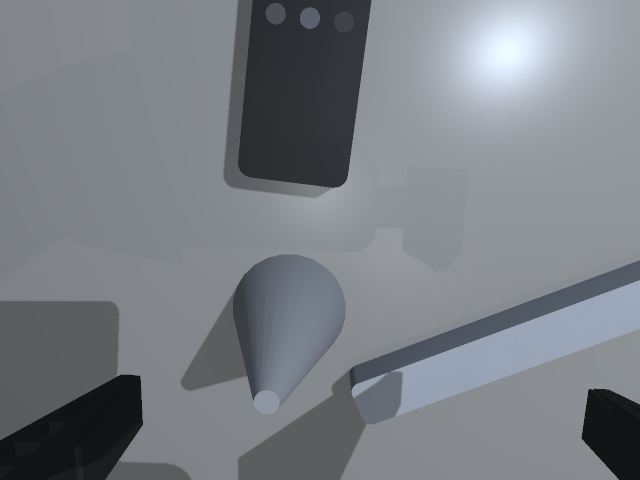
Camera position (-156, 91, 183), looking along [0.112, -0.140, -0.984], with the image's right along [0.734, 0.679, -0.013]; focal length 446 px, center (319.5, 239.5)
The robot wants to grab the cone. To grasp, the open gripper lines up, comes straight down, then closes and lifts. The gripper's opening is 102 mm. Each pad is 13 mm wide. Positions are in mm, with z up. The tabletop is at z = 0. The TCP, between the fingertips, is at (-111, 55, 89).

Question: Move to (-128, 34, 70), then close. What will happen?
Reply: It's held firmly, and lifts cleanly.

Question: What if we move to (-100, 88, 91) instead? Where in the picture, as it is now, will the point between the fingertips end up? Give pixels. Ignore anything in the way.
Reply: (507, 343)

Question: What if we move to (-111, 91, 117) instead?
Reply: (537, 352)

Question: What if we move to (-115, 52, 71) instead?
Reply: (340, 371)

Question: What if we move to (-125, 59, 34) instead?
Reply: (329, 287)
